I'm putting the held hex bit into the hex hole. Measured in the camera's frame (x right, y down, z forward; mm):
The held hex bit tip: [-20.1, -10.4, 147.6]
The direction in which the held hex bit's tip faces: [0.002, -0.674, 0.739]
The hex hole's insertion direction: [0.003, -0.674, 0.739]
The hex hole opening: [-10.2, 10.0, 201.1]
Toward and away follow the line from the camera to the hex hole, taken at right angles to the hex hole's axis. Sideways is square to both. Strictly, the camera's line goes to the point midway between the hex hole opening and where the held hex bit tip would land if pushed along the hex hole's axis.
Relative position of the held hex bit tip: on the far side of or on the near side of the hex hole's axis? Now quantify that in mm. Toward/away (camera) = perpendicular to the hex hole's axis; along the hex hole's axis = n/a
near side, 49 mm
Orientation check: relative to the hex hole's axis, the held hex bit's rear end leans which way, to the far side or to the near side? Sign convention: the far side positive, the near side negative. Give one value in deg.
0
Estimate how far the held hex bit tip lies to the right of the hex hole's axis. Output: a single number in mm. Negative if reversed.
-17
